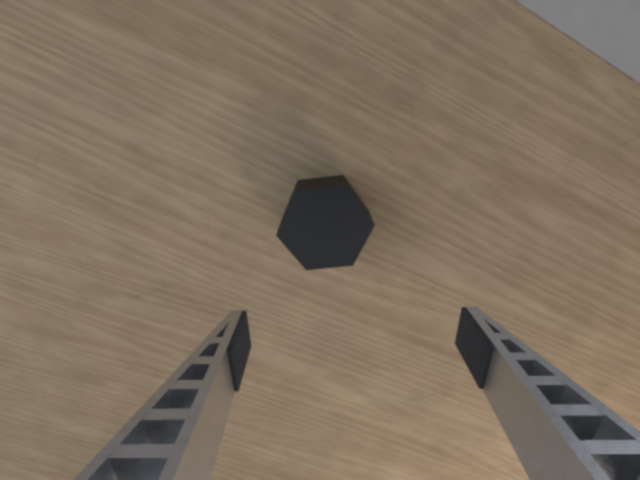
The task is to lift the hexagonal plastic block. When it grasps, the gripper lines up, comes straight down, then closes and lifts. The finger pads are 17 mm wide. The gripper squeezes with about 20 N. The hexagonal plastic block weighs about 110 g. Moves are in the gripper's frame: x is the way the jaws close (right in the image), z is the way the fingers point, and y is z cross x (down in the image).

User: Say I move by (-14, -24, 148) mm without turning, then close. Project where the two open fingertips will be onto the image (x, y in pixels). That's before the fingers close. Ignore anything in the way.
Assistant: (268, 176) and (368, 174)

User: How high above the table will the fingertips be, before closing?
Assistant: 11 mm

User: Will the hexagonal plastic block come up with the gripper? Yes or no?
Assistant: No

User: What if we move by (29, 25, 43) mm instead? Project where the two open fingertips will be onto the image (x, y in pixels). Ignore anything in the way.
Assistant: (326, 312) and (473, 310)

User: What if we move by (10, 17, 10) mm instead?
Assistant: (281, 344) and (466, 342)

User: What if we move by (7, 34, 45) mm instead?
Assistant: (285, 322) and (427, 320)

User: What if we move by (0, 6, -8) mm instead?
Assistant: (246, 355) and (463, 352)

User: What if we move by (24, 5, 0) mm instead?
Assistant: (314, 337) and (520, 334)

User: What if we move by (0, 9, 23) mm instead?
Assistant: (262, 310) and (434, 308)

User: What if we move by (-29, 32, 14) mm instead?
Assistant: (199, 365) and (368, 363)

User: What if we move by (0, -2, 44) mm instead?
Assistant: (267, 267) and (423, 264)
